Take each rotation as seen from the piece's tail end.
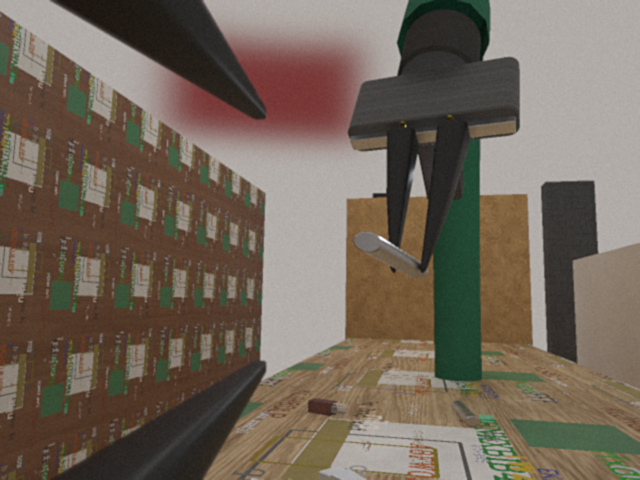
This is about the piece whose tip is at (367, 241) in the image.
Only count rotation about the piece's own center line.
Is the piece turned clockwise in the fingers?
no
